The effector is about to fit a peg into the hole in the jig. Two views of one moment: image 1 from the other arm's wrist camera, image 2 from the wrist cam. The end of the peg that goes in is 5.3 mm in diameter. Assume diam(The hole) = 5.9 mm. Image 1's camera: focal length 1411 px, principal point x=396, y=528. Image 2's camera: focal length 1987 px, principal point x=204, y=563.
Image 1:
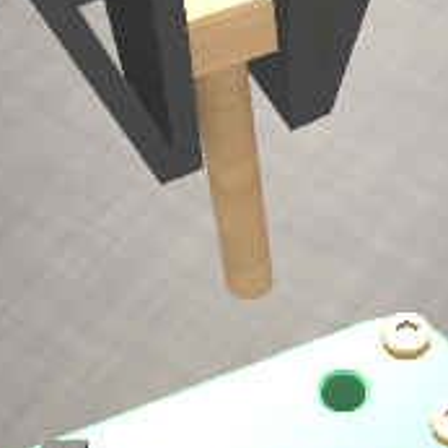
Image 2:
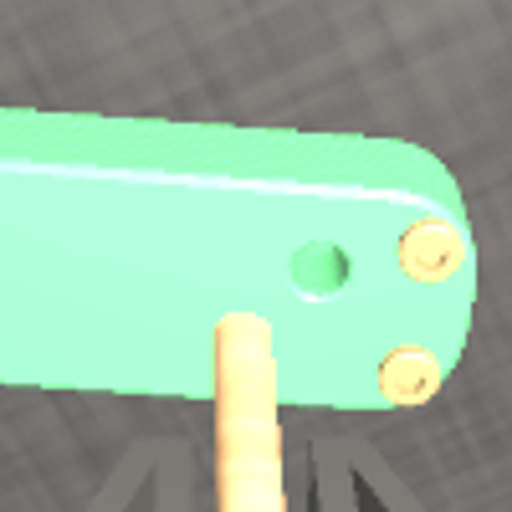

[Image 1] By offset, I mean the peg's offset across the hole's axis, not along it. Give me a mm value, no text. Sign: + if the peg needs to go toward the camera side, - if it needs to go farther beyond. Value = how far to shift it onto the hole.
1.3
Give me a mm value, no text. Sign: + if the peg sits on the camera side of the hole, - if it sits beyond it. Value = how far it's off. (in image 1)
-1.3
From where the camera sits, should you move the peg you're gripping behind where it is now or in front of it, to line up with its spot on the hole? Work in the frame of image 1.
In front
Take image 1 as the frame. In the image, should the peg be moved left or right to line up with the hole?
Right
